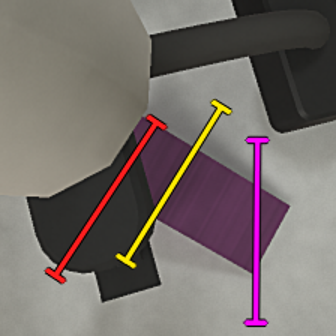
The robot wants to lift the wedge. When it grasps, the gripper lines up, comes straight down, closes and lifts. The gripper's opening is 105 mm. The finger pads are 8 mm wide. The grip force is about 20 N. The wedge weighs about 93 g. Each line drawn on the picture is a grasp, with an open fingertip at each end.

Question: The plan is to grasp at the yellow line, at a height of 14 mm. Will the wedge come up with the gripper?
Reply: Yes
